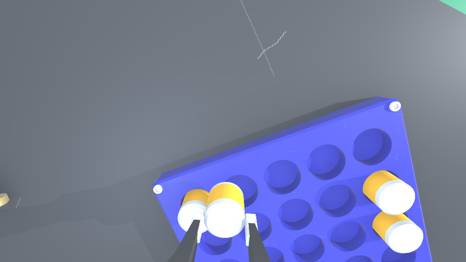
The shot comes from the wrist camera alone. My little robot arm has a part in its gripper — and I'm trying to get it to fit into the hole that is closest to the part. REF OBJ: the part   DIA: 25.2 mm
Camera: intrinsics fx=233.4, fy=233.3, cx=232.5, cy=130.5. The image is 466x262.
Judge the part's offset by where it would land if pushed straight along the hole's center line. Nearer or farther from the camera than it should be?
nearer
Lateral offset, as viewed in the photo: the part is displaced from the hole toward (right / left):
Left
